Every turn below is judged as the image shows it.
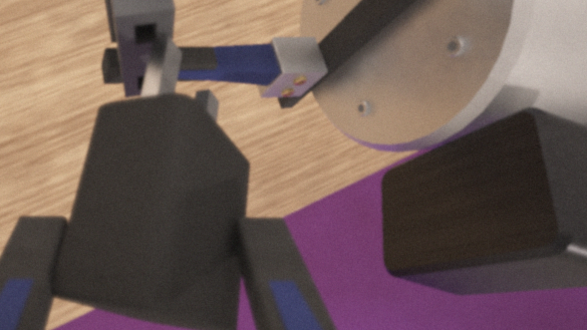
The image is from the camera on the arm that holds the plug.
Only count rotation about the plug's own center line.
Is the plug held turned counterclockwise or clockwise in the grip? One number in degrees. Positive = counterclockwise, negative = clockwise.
31
